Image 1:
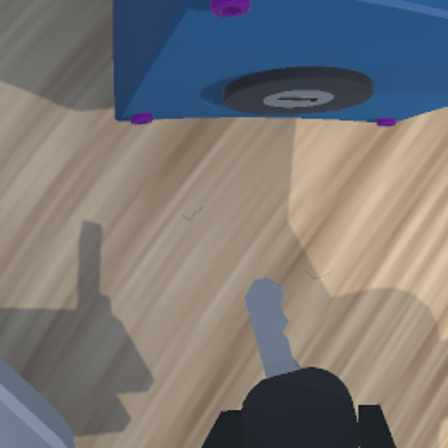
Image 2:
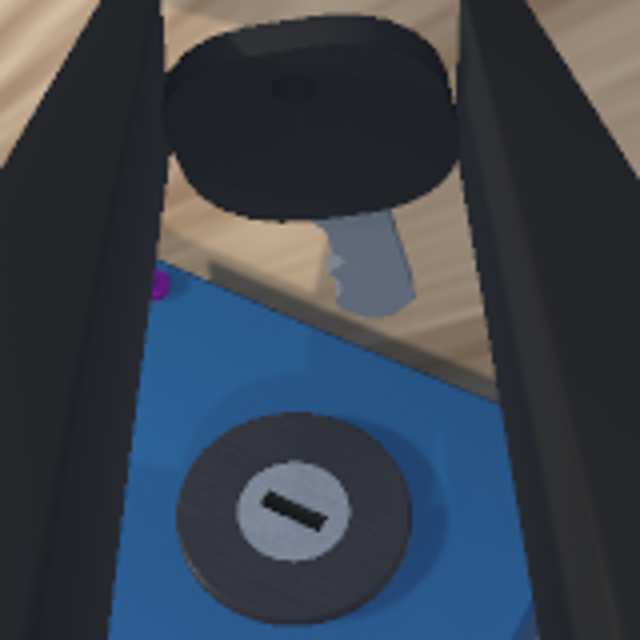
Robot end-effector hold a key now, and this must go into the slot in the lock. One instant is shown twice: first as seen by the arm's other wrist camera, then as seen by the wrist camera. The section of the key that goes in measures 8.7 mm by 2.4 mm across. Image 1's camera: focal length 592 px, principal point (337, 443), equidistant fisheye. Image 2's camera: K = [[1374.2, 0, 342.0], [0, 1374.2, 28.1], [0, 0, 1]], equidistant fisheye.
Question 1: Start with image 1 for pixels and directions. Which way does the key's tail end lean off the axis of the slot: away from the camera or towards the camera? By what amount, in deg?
Towards, 6°
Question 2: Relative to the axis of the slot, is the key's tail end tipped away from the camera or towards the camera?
Towards
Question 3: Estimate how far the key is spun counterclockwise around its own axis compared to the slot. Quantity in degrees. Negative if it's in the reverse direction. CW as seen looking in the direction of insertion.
29
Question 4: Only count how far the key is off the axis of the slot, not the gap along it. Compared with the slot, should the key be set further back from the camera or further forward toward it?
Further forward
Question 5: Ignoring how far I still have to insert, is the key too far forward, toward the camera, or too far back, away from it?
It's too far back.
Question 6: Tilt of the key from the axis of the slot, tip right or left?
Left
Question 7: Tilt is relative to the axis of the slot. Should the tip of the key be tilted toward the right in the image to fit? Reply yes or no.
yes
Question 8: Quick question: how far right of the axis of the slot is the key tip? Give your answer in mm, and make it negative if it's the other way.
-10
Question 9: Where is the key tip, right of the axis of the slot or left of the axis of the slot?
Left
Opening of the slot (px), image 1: (298, 99)
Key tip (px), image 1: (260, 279)
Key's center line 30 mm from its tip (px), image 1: (295, 407)
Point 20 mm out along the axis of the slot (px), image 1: (303, 190)
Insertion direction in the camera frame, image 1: [-0.05, -0.94, -0.33]
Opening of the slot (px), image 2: (293, 511)
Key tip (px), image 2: (380, 308)
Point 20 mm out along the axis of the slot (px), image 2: (287, 438)
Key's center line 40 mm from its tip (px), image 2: (300, 91)
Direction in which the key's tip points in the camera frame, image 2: [0.20, 0.64, 0.74]
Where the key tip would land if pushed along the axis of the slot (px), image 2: (376, 468)
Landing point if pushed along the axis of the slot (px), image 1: (250, 110)
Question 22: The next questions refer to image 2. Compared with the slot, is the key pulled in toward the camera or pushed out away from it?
Pushed out
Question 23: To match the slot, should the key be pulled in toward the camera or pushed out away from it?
Pulled in
